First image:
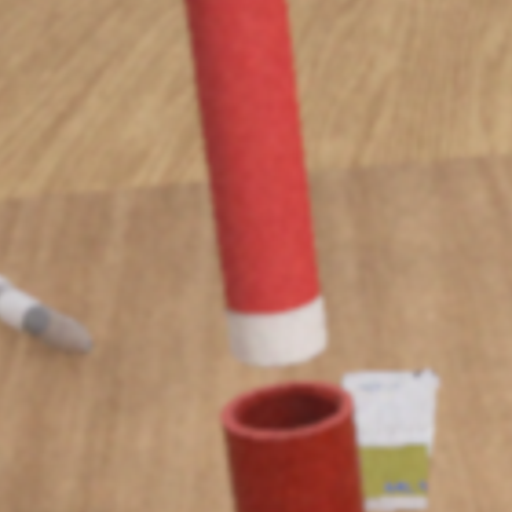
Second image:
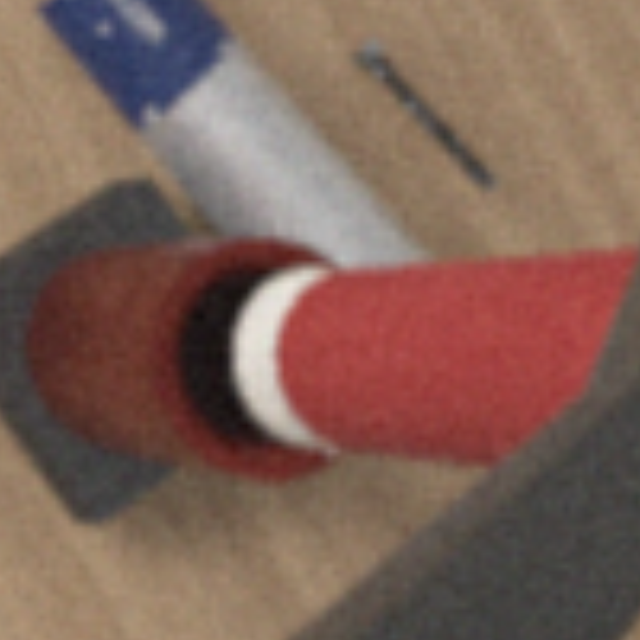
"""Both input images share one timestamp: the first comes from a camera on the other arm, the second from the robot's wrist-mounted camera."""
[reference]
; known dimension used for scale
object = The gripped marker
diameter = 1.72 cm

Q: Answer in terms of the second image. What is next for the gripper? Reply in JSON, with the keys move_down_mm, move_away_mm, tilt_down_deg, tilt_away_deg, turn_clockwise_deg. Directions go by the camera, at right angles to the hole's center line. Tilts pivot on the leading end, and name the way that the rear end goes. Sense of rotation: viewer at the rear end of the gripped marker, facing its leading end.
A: {"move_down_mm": 0.3, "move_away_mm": -0.2, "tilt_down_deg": 0, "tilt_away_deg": 0, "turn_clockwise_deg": 0}
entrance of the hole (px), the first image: (287, 407)
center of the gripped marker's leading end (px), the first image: (279, 351)
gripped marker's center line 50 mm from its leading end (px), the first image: (245, 82)
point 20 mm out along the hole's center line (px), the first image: (275, 307)
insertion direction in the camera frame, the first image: [0.06, 0.93, 0.38]
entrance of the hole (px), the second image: (269, 359)
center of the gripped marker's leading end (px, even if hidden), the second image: (316, 358)
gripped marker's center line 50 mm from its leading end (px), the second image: (583, 364)
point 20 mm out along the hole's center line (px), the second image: (350, 362)
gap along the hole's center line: 11 mm
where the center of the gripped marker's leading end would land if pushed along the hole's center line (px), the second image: (271, 356)
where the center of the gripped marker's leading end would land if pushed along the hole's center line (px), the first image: (286, 407)
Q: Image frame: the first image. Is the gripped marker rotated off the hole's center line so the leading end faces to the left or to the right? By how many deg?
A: 0°
